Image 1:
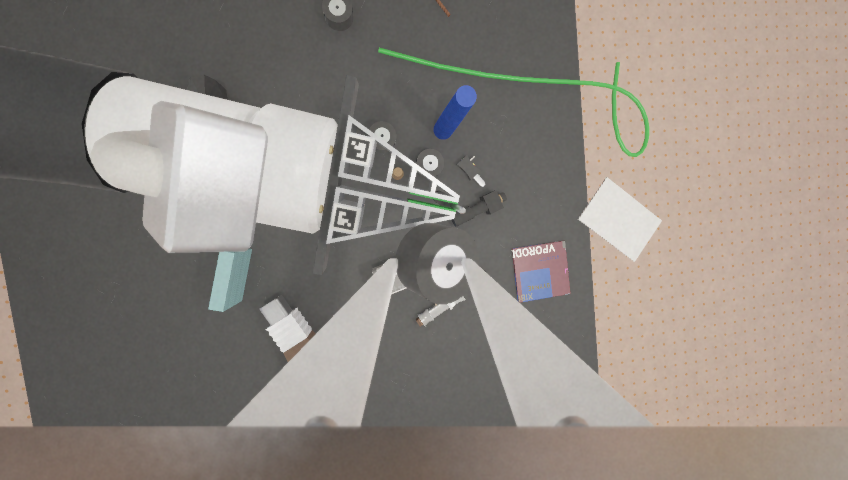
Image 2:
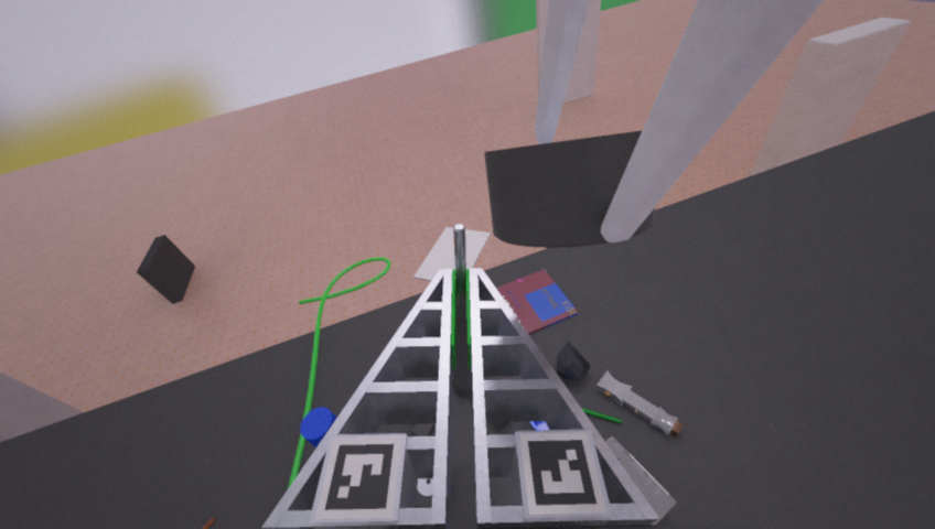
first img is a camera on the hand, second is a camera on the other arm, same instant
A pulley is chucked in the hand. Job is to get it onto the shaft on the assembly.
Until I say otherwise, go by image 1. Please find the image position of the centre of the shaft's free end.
[462, 210]
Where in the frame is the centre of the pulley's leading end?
[425, 257]
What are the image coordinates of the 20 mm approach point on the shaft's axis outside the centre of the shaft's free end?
[470, 215]
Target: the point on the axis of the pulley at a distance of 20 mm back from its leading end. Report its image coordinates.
[447, 266]
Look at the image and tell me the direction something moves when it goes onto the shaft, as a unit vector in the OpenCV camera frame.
[-0.09, -0.20, 0.98]
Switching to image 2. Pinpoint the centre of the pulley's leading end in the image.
[569, 227]
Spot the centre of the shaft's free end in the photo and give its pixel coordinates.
[459, 226]
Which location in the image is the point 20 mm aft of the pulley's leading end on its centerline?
[565, 146]
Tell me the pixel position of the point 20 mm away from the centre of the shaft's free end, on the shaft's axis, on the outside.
[457, 169]
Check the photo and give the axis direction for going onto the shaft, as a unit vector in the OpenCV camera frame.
[0.01, 0.71, 0.70]
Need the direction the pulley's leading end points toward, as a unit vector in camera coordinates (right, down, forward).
[0.13, 0.95, 0.29]
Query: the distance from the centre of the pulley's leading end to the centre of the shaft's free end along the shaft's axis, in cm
1.21 cm
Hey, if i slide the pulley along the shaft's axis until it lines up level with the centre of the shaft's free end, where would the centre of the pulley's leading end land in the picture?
[561, 261]
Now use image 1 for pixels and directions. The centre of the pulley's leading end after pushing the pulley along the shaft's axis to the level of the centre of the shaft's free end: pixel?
[424, 252]
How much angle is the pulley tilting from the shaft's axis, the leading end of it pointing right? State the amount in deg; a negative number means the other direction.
-28
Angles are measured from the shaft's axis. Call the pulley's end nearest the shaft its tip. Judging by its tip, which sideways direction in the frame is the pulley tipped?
Left
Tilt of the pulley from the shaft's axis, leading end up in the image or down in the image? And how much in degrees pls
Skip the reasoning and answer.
0 deg
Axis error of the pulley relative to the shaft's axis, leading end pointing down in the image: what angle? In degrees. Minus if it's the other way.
0
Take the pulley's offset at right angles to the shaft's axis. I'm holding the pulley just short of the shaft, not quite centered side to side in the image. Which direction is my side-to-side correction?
Rightward.
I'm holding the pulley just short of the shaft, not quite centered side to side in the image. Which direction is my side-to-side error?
Leftward.
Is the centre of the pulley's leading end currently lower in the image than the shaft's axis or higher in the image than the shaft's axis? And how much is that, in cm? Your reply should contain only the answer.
lower, 2.44 cm
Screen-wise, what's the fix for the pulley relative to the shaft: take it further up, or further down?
Take it further up on the screen.
